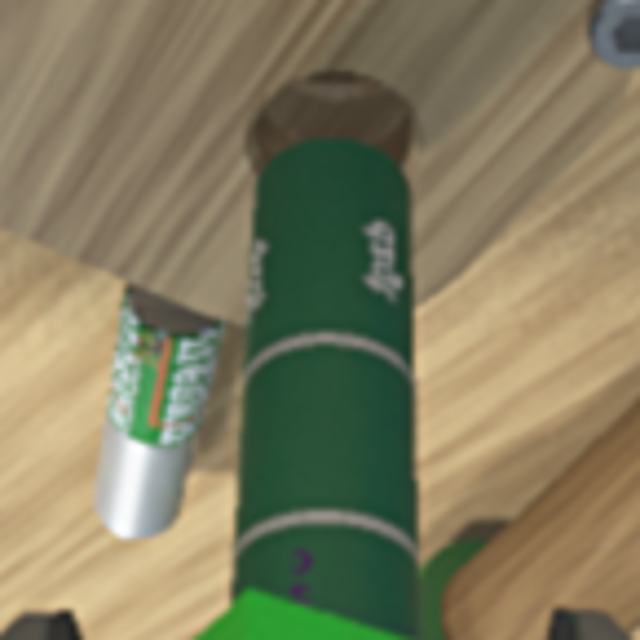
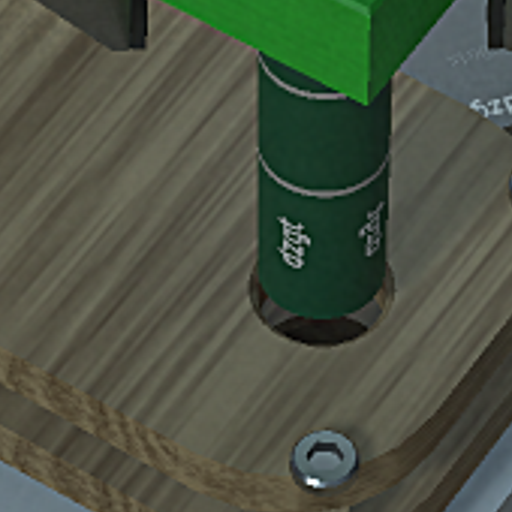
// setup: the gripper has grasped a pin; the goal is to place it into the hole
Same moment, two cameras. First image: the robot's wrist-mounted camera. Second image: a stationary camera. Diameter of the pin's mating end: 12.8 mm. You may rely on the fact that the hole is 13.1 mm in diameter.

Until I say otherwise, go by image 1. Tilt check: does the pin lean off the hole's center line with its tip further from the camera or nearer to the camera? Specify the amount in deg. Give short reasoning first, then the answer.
If it were straight, the pin would be seen about 43° from end-on
It's seen about 43° from end-on
Its back end leans 43 - 43 = 0°
So: 0°
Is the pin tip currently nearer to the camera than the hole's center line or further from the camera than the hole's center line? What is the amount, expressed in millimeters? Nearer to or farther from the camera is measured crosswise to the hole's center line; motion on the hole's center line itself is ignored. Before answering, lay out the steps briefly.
Image 1: tip at [333, 183], hole at [334, 145]
Image 2: tip at [321, 278], hole at [321, 287]
Let g be the gap along the axis, d the offset away from image 1's camera, and s the offset to the right in image 1
s ≈ 0.0 mm
In image 1 it looks 3.0 mm out along the axis: 0.66 g + 0.75 d = 3.0
In image 2 it looks 1.0 mm out along the axis: 0.59 g - 0.8 d - 0.02 s = 1.0
Solving: g = 3.2 mm, d = 1.1 mm
So: 1.1 mm further
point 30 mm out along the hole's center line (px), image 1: [329, 440]
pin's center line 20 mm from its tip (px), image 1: [329, 375]
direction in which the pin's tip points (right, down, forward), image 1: [0.01, -0.85, 0.52]
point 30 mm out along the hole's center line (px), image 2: [325, 100]
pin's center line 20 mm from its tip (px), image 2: [323, 154]
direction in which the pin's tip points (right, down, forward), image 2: [-0.01, 0.56, 0.83]
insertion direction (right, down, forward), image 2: [-0.01, 0.56, 0.83]
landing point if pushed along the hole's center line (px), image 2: [321, 297]
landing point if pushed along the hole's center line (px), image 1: [333, 156]
